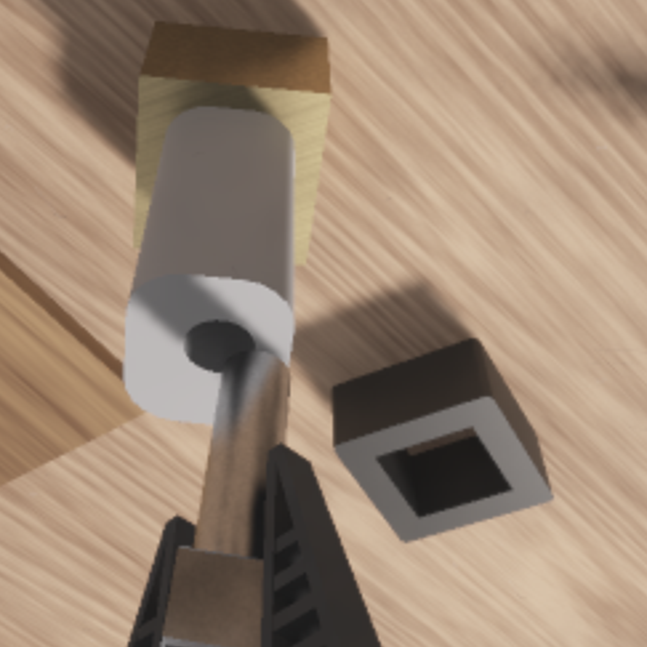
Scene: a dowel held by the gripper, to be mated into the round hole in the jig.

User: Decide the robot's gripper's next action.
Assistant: Swing the dowel's rear end 3° right, pivoting on its tip. Move the dowel 6 mm left and 4 mm toward the camera. Then push it straight in.
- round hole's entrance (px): [219, 346]
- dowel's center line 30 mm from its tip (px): [231, 576]
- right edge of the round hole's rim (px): [255, 349]
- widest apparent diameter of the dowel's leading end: 69 px
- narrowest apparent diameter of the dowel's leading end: 49 px
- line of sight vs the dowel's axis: 49°
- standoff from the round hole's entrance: 1 mm
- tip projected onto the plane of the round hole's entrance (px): [256, 371]
